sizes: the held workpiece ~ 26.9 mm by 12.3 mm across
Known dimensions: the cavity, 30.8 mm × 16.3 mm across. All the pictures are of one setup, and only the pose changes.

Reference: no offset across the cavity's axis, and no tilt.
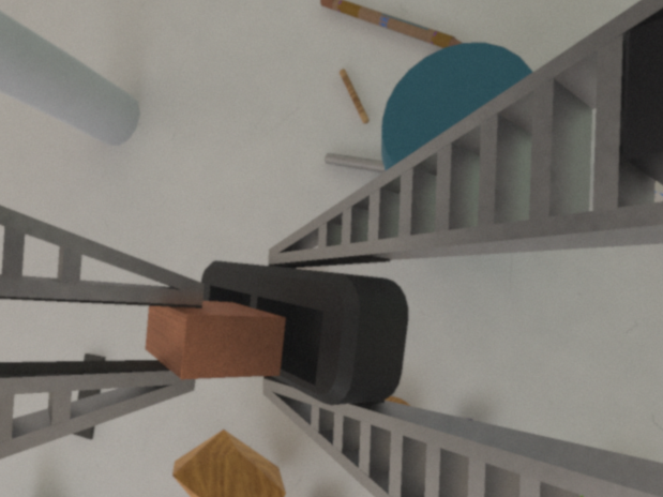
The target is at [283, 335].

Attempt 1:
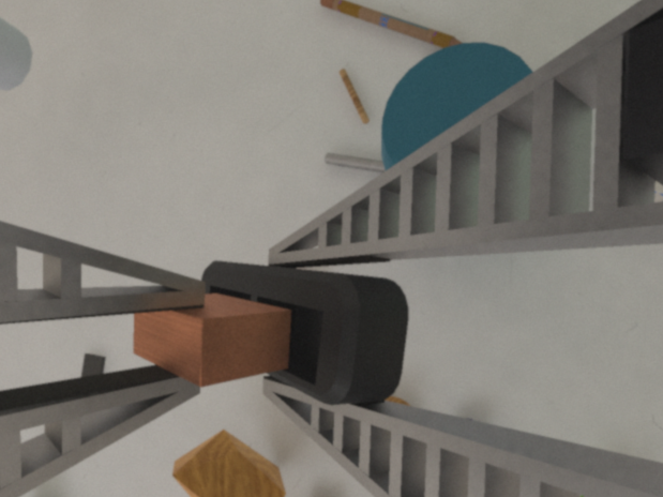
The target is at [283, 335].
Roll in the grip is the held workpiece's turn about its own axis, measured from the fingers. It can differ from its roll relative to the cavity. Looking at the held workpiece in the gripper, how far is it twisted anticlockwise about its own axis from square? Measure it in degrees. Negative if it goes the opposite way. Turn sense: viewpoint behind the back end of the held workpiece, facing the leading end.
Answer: 2

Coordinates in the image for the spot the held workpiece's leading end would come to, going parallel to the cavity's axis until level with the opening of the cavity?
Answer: [287, 328]

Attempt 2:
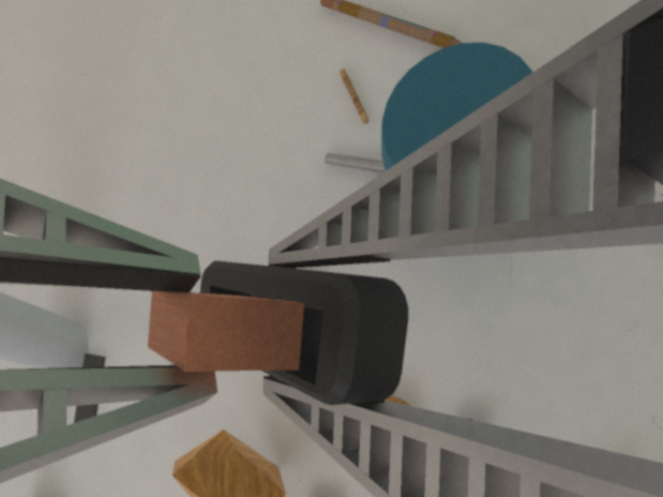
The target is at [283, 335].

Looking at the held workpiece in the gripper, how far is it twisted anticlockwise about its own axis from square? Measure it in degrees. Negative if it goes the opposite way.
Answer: -30

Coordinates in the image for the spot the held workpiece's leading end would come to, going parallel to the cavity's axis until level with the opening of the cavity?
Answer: [312, 329]

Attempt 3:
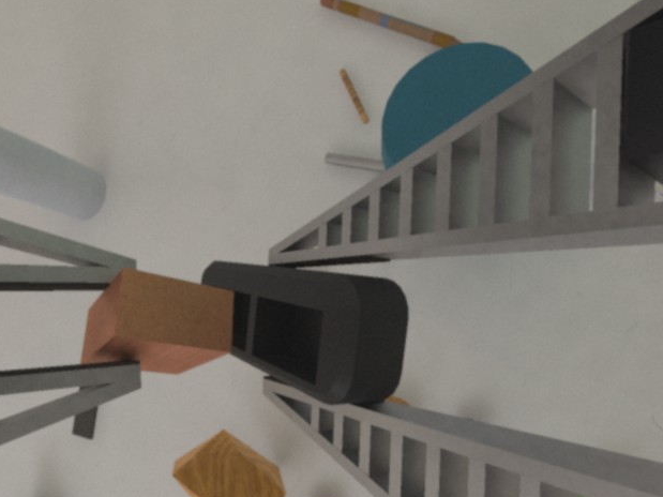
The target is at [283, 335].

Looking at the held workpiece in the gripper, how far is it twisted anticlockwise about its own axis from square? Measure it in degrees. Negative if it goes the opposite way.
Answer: 11

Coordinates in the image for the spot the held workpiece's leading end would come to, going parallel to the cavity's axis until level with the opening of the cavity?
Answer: [287, 337]

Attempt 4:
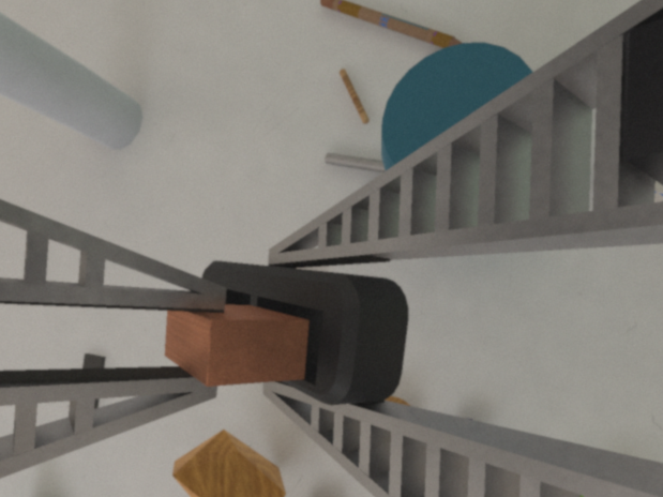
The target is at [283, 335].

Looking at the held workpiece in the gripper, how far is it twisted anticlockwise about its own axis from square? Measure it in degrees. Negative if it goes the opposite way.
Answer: 0

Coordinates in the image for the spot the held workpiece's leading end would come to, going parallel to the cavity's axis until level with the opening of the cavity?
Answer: [292, 338]

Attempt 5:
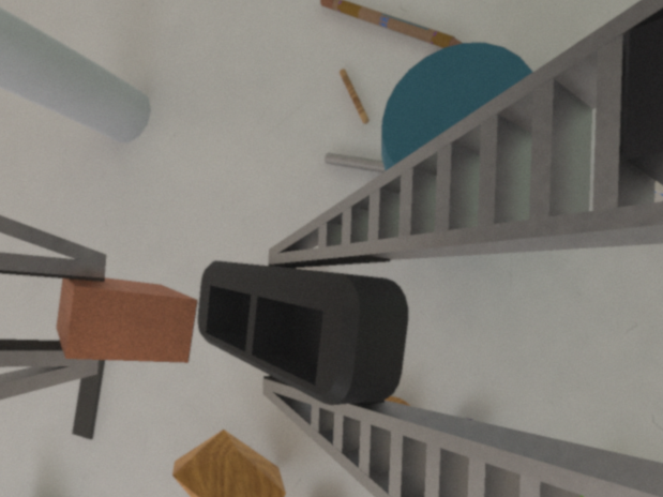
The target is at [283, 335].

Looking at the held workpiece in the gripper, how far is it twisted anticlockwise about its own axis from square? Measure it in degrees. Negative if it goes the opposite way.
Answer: -2

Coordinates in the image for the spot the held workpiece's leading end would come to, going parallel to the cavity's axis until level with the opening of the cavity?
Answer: [279, 322]
